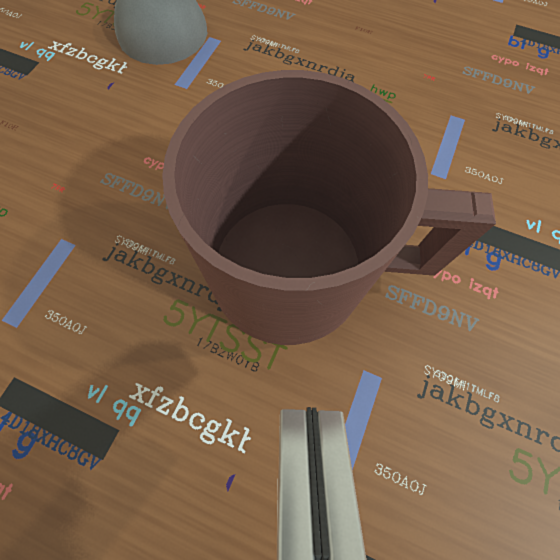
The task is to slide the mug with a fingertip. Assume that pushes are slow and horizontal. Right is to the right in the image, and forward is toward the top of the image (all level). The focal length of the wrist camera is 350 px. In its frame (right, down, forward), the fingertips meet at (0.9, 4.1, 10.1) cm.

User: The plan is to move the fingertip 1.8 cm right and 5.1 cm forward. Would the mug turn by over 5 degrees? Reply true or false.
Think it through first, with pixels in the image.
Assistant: The push goes from (309, 423) to (359, 261).
In the image, it goes mostly up.
The center of mass is at (303, 239). Projected to the push's height, it's at (308, 208).
The push's line passes right of the center of mass.
Pushing up, right of the center of mass, turns it counterclockwise.
Answer: true

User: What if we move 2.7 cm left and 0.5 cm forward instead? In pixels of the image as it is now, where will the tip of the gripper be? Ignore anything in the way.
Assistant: (217, 406)

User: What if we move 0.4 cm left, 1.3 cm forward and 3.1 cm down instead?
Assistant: (291, 384)
